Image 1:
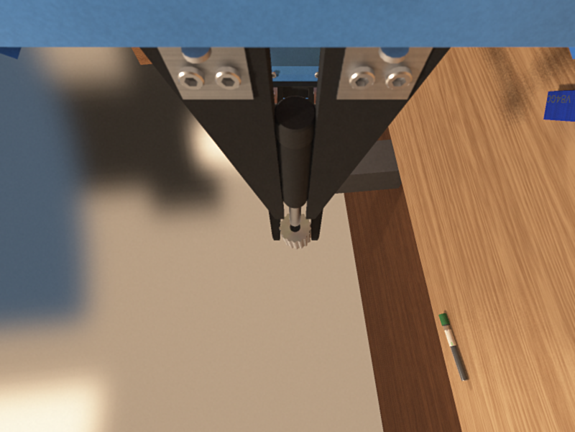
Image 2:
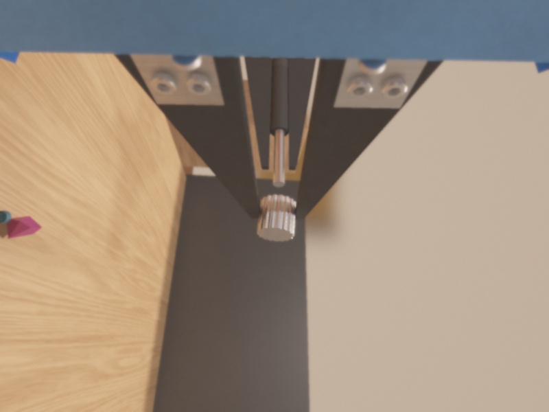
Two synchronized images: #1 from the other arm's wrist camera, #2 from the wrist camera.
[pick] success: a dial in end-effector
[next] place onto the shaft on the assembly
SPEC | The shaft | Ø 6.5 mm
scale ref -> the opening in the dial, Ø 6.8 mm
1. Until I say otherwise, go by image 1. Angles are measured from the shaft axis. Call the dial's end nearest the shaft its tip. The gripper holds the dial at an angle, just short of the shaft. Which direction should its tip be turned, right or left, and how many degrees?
Right, 4 degrees
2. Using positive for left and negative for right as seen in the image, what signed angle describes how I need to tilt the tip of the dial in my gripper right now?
-4°
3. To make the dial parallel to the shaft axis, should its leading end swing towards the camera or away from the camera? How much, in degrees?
0°
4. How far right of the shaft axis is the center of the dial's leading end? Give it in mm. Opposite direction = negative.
0.0
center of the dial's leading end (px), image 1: [295, 226]
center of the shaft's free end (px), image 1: [295, 221]
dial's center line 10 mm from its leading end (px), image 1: [296, 231]
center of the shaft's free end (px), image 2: [278, 184]
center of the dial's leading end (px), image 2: [278, 203]
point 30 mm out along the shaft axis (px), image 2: [278, 231]
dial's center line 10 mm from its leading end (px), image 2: [276, 219]
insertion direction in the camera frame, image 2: [0.01, -0.89, 0.45]
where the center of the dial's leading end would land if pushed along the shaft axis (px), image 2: [278, 184]
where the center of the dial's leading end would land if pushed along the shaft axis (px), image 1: [295, 220]
